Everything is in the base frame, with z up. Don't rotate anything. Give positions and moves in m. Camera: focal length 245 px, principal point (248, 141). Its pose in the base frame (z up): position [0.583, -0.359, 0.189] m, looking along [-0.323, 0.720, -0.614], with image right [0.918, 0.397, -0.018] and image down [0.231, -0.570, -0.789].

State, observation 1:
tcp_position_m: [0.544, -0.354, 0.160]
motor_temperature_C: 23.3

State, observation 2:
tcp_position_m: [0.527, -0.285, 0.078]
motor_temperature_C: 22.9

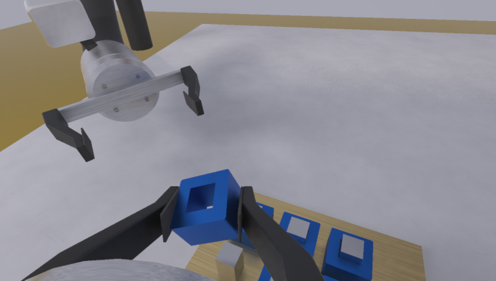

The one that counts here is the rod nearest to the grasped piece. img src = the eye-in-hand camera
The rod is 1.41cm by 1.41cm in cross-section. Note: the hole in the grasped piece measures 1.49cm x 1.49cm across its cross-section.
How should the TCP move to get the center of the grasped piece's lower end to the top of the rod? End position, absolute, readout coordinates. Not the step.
[0.530, -0.282, 0.034]
